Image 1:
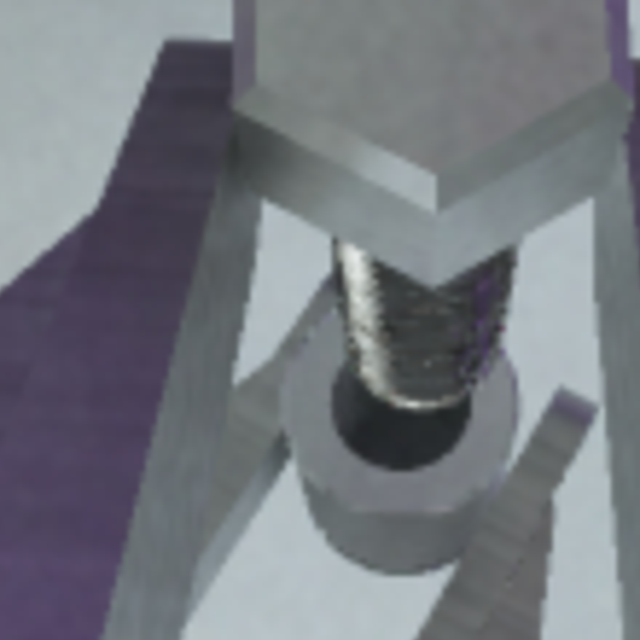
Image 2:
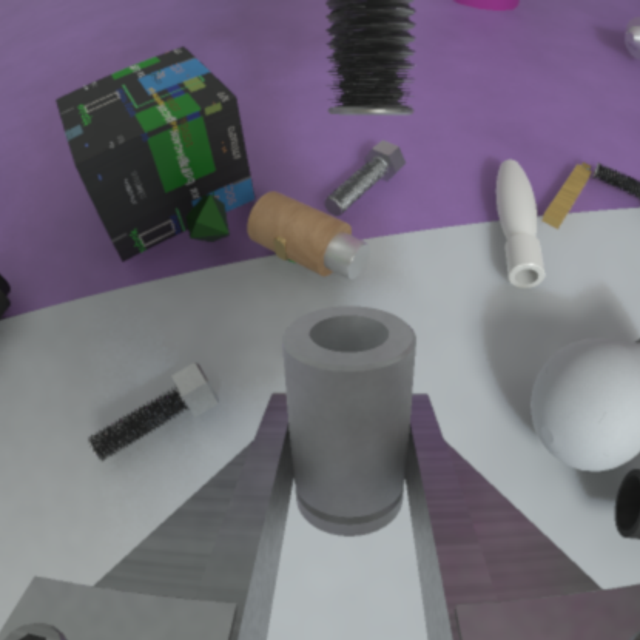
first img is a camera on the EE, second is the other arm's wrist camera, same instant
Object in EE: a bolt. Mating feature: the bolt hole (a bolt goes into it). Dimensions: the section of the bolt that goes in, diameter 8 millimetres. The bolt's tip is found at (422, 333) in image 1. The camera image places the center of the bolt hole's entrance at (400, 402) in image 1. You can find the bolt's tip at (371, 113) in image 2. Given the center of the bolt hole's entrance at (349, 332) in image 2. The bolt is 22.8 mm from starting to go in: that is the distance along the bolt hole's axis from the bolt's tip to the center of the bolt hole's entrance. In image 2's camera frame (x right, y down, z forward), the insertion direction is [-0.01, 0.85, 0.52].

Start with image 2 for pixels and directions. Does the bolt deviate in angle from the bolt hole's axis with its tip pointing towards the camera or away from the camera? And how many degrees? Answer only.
Towards, 1.6 deg
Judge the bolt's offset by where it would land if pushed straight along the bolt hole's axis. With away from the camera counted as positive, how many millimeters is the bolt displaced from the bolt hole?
-1.1 mm
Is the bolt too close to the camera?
Yes.
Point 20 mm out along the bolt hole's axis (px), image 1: (398, 311)
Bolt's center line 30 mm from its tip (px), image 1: (428, 75)
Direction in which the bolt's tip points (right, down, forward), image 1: [-0.01, 0.46, 0.89]
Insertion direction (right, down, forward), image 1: [-0.01, 0.43, 0.90]
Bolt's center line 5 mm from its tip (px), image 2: (371, 59)
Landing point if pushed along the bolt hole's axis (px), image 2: (367, 337)
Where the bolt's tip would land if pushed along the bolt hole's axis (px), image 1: (420, 433)
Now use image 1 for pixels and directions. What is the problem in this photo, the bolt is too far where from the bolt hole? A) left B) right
B
